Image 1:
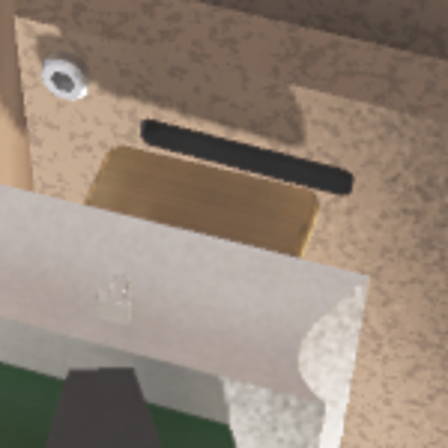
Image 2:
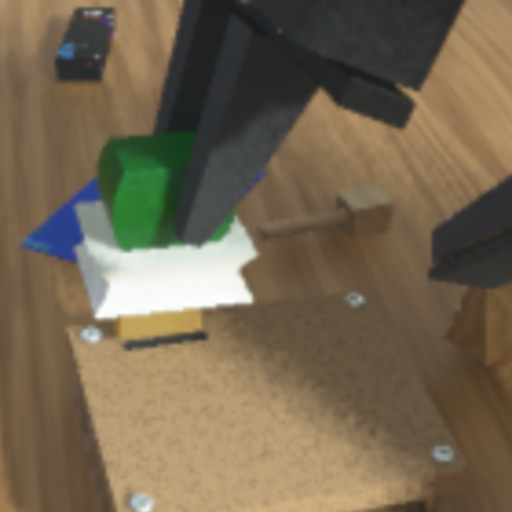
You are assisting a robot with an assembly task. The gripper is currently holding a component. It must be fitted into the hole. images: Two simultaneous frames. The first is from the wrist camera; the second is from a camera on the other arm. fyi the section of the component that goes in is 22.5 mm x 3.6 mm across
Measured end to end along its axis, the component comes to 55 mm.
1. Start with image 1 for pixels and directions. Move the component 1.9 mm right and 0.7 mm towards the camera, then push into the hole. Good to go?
Yes. It's already straight, so go ahead.
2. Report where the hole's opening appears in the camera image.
[244, 157]
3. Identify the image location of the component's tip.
[214, 178]
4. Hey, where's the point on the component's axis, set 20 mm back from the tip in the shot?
[149, 331]
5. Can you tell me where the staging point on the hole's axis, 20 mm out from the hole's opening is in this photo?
[177, 303]
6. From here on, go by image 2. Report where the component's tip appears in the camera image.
[158, 330]
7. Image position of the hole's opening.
[165, 340]
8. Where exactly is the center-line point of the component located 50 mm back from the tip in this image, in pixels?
[166, 167]
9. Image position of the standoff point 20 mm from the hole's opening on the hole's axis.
[166, 279]
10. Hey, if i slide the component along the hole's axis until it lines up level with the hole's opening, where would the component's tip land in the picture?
[158, 341]
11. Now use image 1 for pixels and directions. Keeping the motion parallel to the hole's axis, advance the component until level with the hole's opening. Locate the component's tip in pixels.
[226, 153]
